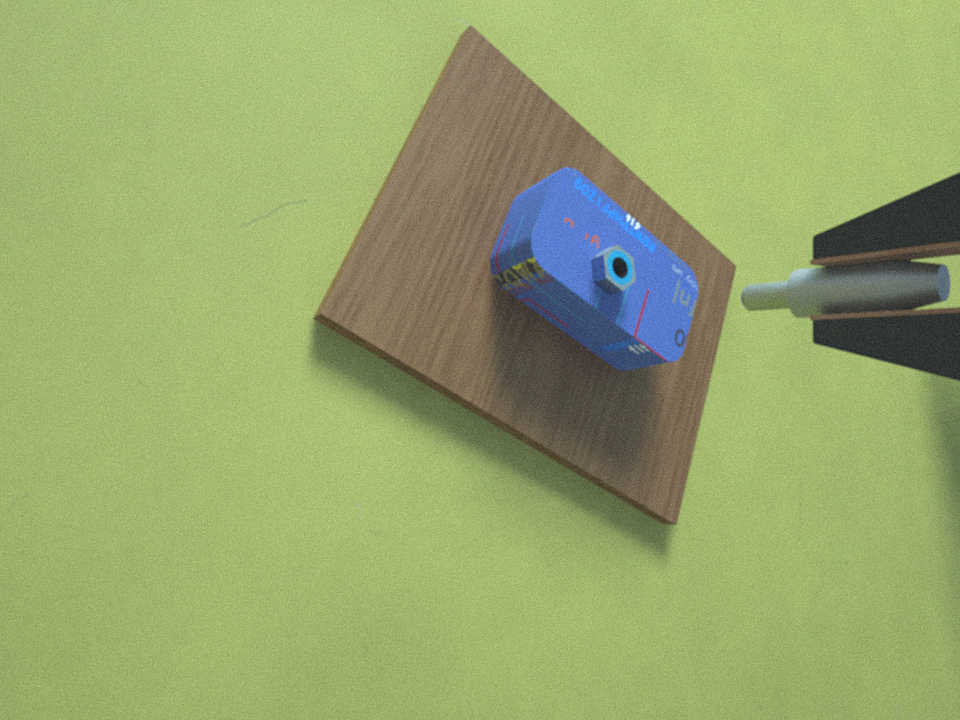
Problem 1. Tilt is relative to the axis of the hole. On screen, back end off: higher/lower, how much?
Lower, 10°
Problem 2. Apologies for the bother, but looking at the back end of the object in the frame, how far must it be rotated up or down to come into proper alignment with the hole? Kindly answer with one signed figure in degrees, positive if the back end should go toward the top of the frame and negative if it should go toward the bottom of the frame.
+10°
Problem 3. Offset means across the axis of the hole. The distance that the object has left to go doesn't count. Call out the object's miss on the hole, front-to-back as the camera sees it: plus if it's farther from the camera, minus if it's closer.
-13.4 mm
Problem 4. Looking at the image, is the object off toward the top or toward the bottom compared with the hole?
It's off toward the bottom of the image.
